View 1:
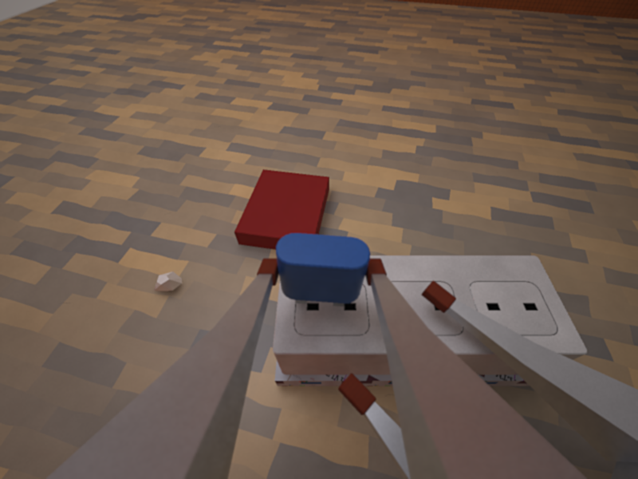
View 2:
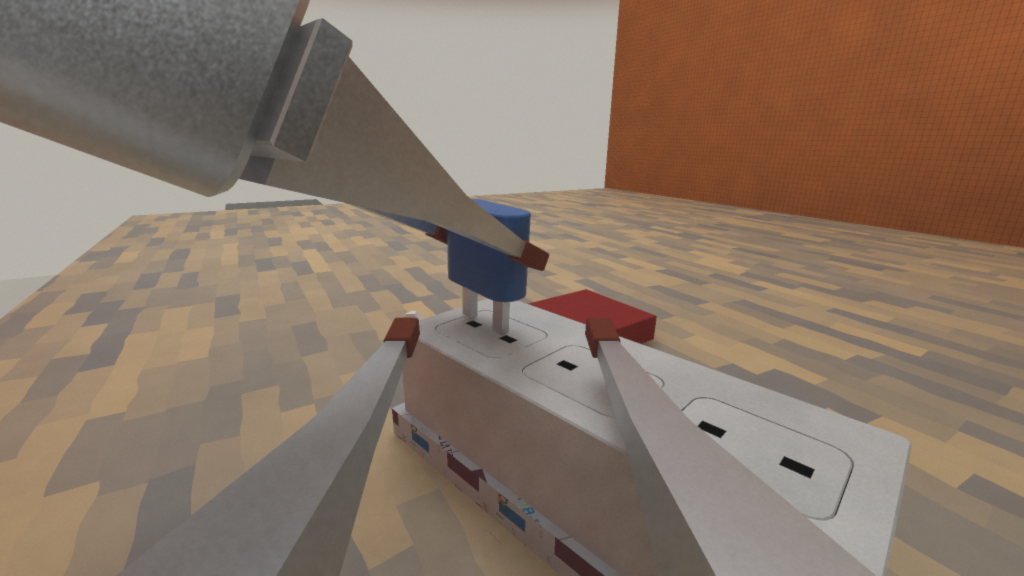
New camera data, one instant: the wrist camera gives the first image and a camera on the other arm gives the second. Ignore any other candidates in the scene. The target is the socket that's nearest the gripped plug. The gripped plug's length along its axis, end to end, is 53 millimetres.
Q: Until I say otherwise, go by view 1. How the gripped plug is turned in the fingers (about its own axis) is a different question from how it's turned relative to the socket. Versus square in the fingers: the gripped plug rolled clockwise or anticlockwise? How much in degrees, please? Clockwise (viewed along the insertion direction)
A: Clockwise, 3 deg
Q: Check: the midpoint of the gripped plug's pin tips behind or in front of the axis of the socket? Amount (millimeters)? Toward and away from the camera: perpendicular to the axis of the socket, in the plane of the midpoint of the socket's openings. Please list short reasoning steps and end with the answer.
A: View 1: lower end at [320, 302], socket at [331, 306]
View 2: lower end at [484, 323], socket at [490, 331]
Let g be the gap along the axis, d the offset away from view 1's camera, and s the offset to the right in view 1
s ≈ -6.8 mm
In view 1 it looks 2.4 mm out along the axis: 0.43 g + 0.9 d + 0.04 s = 2.4
In view 2 it looks 3.4 mm out along the axis: 0.91 g + 0.28 d - 0.3 s = 3.4
Solving: g = 0.7 mm, d = 2.6 mm
Answer: Behind, 2.6 mm
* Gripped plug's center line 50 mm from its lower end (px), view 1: [322, 253]
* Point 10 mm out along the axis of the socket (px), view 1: [331, 299]
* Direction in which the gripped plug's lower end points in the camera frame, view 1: [-0.04, 0.61, 0.79]
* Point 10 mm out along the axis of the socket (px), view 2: [490, 310]
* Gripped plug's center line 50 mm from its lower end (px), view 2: [487, 213]
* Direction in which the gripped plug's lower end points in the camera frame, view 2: [-0.04, 0.94, 0.35]
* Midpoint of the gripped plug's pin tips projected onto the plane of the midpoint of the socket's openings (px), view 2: [484, 325]
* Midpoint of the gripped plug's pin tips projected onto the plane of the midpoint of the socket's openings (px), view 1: [320, 302]
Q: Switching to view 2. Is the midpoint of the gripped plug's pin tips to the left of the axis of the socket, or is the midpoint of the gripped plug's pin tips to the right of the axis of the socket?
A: Left
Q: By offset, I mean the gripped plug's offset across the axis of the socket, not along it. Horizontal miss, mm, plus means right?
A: -2.6 mm
